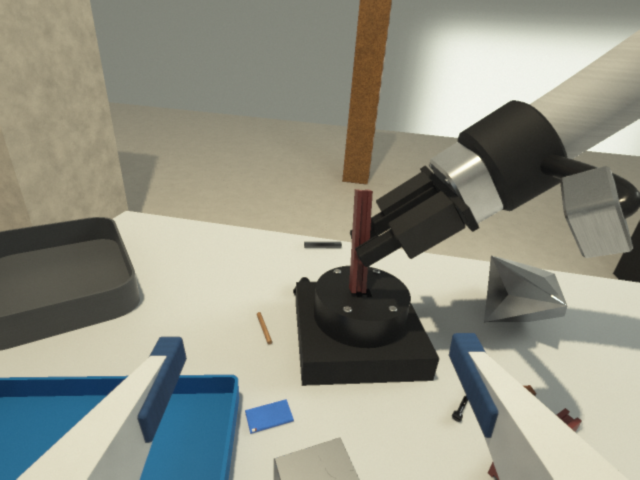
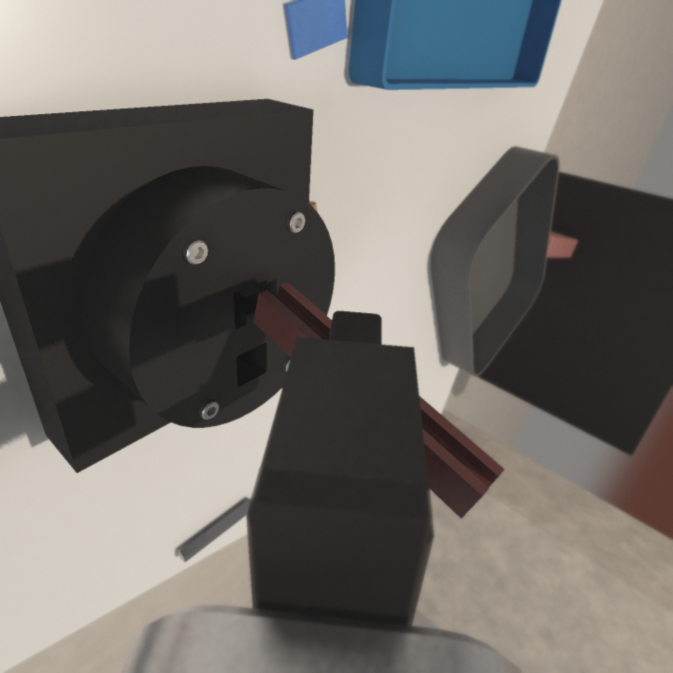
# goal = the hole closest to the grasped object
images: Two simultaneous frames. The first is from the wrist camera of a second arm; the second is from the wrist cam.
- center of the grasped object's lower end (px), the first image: (357, 290)
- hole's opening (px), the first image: (363, 292)
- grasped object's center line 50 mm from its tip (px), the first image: (360, 234)
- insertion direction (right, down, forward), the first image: [-0.07, 0.88, 0.46]
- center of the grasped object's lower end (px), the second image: (270, 301)
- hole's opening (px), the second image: (251, 304)
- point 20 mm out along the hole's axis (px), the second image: (293, 329)
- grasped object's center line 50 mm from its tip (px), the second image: (380, 401)
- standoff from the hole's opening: 3 mm
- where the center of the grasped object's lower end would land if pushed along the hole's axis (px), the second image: (264, 298)
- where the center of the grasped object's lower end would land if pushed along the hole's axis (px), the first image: (356, 293)

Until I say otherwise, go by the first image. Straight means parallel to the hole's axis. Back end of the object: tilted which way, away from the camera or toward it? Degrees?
Away from the camera, 14°

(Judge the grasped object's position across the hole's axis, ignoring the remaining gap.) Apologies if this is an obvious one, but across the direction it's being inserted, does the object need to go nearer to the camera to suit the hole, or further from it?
further

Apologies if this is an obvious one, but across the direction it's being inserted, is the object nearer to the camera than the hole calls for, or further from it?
nearer

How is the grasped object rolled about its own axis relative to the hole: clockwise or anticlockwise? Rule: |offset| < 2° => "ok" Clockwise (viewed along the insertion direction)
ok

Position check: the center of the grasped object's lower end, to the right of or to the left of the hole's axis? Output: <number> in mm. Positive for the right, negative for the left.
-5

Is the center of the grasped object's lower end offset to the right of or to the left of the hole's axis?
left
